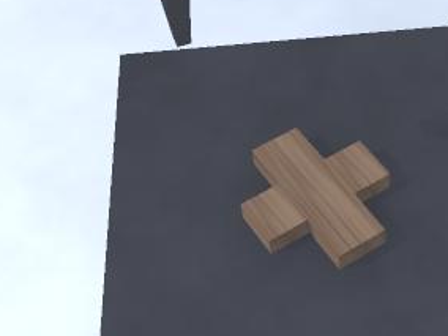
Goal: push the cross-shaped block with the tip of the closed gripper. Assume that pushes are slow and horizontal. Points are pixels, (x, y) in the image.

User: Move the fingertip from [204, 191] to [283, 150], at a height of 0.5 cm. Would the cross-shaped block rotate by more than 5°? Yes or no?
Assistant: Yes

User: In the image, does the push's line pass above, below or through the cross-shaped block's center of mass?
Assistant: Above it

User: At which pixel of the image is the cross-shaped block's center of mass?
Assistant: [316, 195]

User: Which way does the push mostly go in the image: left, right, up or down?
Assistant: right
